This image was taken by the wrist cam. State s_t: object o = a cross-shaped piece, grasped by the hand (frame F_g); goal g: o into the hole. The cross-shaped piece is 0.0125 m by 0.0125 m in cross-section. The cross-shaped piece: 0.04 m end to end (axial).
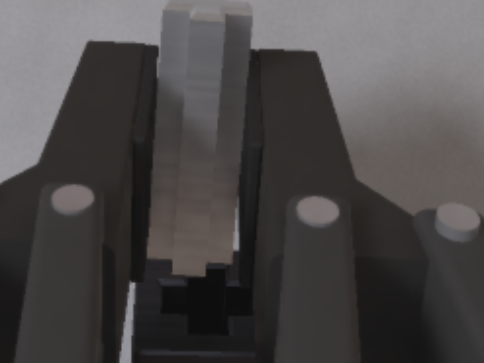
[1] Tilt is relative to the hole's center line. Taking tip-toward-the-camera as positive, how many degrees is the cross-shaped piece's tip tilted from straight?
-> 10 degrees

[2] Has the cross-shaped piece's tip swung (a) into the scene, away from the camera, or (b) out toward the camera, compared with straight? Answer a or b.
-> b
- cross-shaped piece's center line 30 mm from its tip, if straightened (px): (196, 82)

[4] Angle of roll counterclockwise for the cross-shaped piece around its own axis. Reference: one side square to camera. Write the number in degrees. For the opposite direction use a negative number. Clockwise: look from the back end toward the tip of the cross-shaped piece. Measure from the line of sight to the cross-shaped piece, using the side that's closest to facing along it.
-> +1
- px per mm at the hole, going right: 6.6
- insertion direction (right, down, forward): [-0.04, 0.92, 0.39]
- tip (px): (189, 256)
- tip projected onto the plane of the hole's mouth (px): (187, 291)
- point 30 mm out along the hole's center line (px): (216, 128)

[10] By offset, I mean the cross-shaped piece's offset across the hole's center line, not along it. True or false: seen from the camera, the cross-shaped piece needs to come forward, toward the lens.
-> True

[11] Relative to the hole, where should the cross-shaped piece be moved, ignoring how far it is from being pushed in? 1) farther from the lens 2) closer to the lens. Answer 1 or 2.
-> 2
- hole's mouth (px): (207, 297)

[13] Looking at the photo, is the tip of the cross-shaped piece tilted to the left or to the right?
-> To the left.

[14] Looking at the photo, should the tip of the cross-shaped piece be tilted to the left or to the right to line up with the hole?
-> To the right.
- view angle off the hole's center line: 47 degrees
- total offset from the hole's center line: 3.1 mm
